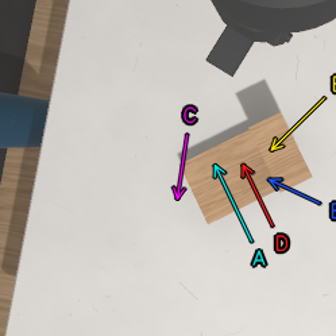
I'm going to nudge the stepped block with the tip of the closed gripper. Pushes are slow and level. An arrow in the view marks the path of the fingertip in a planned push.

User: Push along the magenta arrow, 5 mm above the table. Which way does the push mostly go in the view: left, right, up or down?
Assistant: down

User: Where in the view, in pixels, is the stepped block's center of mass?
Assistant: (259, 161)

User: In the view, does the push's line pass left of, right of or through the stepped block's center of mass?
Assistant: Left of it

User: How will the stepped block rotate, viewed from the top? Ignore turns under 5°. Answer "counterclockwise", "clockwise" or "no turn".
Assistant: counterclockwise
